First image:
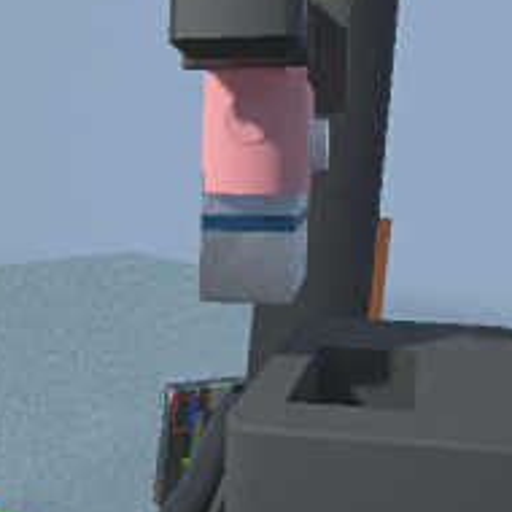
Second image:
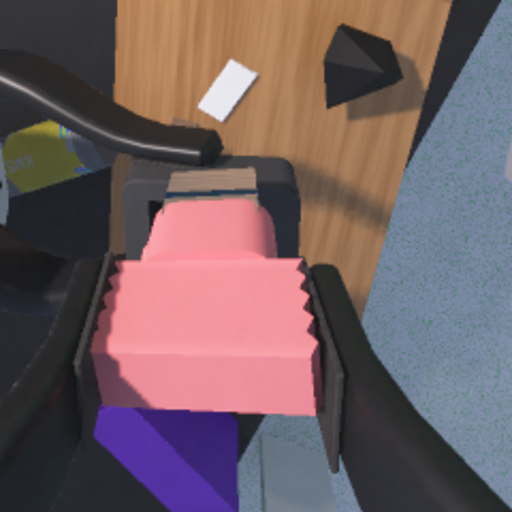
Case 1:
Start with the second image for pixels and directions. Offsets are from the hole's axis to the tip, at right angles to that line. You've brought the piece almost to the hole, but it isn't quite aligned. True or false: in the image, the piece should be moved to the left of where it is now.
True
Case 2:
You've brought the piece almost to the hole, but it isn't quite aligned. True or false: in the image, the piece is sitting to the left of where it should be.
False
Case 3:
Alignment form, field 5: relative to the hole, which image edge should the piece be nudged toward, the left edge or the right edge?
Left edge
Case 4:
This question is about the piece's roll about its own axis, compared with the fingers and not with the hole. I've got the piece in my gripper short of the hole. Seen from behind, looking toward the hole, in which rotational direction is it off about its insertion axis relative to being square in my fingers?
Counter-clockwise
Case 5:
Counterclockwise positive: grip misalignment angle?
+6.4°
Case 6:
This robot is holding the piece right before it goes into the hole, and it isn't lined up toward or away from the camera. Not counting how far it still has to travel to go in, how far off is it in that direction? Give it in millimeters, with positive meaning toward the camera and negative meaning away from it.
+17 mm
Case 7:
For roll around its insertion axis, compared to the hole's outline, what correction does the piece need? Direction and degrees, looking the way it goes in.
Clockwise 6.3°
